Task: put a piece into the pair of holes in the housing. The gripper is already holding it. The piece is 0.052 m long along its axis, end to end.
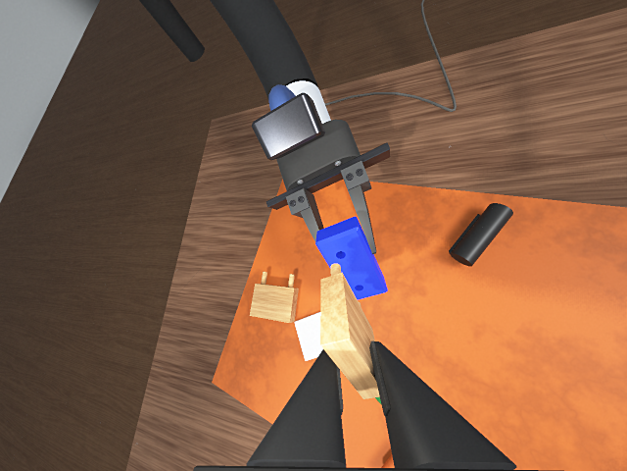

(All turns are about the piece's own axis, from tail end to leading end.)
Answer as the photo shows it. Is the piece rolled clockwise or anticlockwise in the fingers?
Anticlockwise
